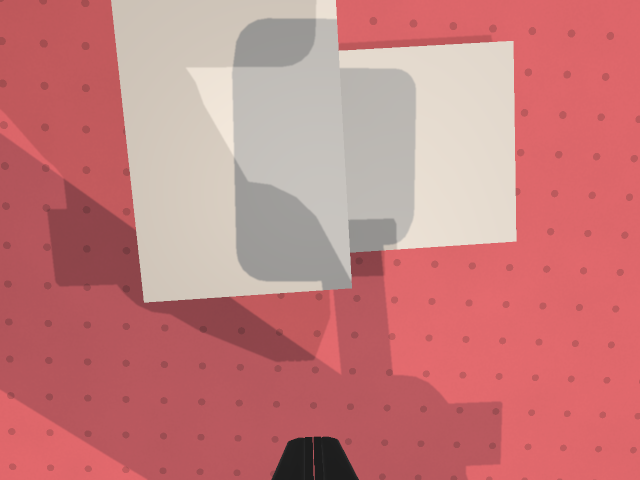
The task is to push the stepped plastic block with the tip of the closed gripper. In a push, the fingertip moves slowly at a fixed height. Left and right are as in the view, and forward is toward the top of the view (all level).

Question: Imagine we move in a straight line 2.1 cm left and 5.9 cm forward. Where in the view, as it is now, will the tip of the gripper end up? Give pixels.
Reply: (227, 213)

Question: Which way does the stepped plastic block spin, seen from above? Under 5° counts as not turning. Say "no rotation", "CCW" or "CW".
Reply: CW

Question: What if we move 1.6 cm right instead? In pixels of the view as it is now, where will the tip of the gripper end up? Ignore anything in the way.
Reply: (374, 441)
